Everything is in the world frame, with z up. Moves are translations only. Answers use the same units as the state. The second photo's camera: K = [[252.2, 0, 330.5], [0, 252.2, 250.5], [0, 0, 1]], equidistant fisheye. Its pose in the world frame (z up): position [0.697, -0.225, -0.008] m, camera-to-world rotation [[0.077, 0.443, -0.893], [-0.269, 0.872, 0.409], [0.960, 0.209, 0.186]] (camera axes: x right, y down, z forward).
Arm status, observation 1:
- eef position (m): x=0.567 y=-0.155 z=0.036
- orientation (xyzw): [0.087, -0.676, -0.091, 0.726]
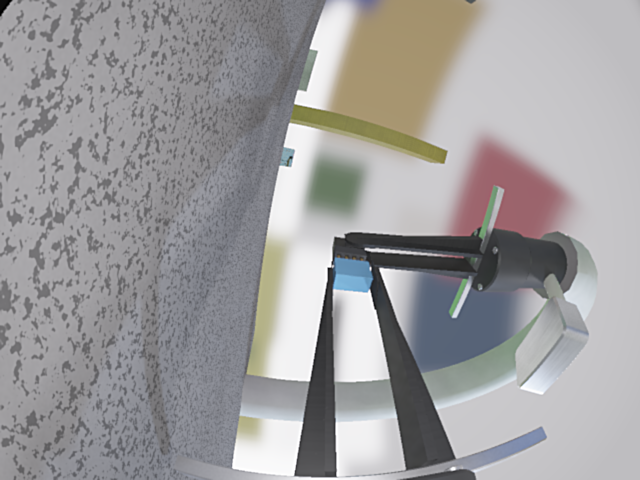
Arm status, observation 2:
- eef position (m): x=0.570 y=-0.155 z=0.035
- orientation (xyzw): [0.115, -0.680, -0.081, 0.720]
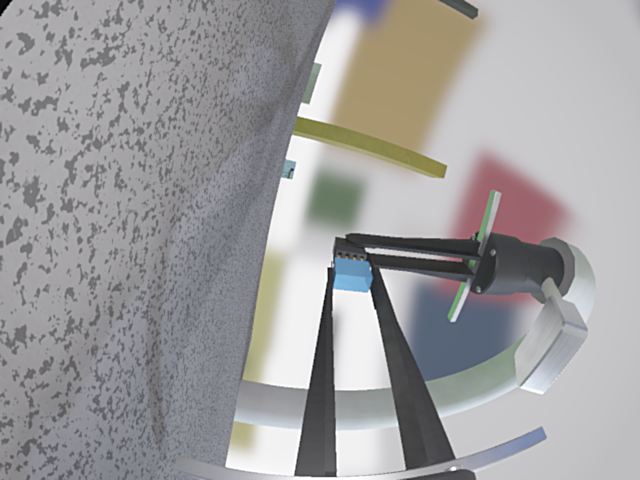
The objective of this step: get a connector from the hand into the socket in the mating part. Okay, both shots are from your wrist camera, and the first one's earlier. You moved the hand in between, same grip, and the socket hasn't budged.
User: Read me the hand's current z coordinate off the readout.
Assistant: 0.035 m
